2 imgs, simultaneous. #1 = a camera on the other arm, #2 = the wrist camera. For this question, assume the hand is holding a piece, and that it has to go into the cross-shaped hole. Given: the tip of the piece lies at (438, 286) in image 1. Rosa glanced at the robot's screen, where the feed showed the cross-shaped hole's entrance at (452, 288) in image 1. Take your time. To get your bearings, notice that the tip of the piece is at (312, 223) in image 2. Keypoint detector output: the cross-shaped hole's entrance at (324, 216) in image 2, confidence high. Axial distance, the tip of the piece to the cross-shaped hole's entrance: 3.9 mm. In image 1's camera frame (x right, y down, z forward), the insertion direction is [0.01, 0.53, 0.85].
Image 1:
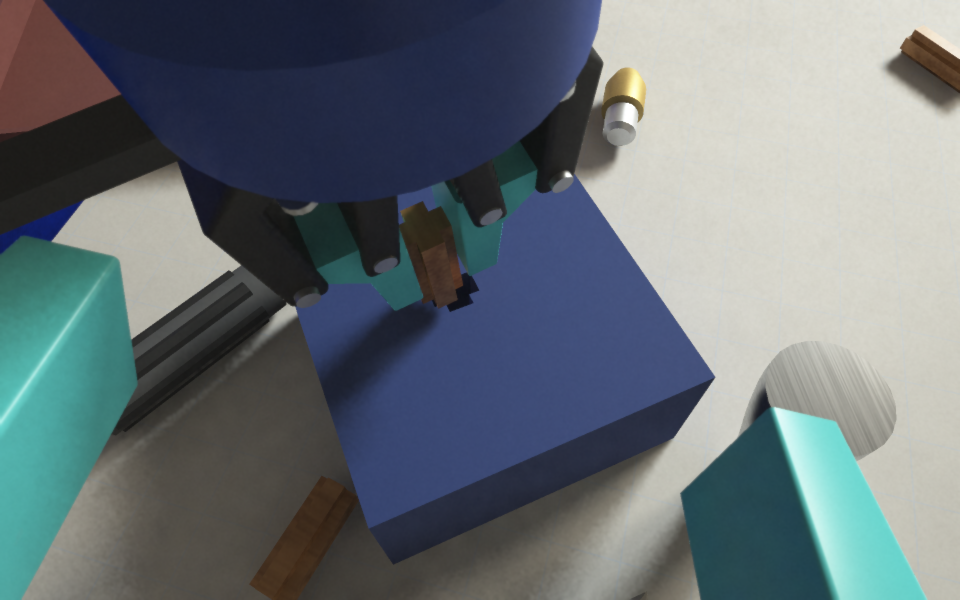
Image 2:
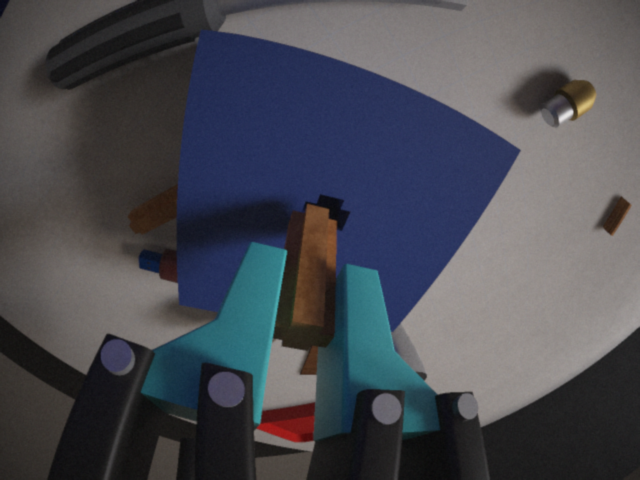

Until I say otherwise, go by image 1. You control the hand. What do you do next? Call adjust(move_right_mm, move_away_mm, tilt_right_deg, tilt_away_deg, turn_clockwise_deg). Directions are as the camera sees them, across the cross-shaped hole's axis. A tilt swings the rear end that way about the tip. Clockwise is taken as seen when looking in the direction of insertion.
adjust(3.4, 1.3, 3, 9, 2)
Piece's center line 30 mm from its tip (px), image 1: (422, 229)
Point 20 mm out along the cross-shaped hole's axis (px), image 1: (448, 242)
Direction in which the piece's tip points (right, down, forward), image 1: [0.05, 0.38, 0.92]
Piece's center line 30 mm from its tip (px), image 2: (301, 331)
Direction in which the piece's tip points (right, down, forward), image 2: [0.05, -0.70, 0.71]
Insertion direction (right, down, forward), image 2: [-0.09, -0.63, 0.77]
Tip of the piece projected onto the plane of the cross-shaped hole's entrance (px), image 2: (311, 214)
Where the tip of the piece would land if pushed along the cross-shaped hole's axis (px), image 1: (439, 294)
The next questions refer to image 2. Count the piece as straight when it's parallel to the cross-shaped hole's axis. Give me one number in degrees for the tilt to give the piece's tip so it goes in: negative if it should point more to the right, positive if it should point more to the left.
+8.7°
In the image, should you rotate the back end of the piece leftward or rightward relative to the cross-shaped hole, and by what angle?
Rightward, 8.7°
